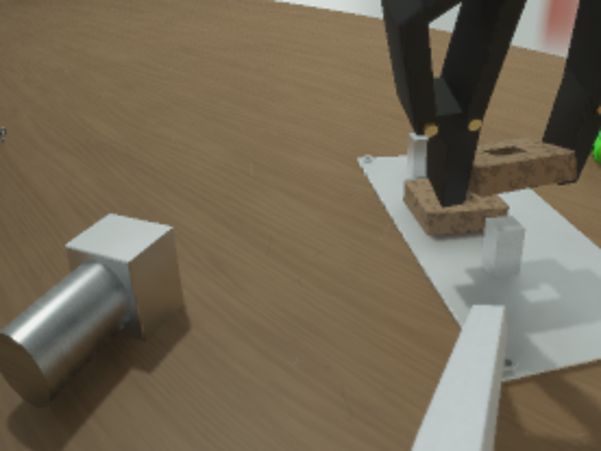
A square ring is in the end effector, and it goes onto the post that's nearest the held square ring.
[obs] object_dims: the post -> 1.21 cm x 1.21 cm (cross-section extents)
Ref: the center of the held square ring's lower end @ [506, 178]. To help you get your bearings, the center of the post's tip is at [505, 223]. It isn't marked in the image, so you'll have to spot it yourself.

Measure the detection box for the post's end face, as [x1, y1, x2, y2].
[486, 215, 525, 231]

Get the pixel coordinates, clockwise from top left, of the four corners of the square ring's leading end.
[440, 176], [527, 162], [578, 179], [481, 197]

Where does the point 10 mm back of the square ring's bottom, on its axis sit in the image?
[505, 153]

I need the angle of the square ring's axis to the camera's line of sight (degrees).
76 degrees

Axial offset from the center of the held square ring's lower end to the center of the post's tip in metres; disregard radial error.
0.0182 m

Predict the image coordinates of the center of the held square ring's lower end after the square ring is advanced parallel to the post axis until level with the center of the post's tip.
[501, 219]

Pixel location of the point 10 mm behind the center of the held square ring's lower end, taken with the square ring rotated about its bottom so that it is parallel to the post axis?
[509, 154]

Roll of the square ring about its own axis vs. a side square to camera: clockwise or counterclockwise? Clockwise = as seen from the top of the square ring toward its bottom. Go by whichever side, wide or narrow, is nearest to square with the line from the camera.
Counterclockwise

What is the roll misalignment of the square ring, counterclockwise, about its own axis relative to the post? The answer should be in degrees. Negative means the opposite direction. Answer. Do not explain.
+2

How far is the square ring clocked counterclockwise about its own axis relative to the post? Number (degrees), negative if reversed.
+2

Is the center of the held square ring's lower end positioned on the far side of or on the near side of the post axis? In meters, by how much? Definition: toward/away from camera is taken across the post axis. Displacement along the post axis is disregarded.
Far side, 0.0030 m

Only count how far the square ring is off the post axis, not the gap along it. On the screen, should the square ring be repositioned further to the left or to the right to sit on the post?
It should be repositioned further to the right.

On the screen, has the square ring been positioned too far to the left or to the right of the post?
It has been positioned too far to the left.

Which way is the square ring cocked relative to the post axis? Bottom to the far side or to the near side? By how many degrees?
Near side, 7 degrees

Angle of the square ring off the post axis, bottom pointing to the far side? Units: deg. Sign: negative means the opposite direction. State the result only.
-7

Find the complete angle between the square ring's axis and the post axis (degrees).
12 degrees
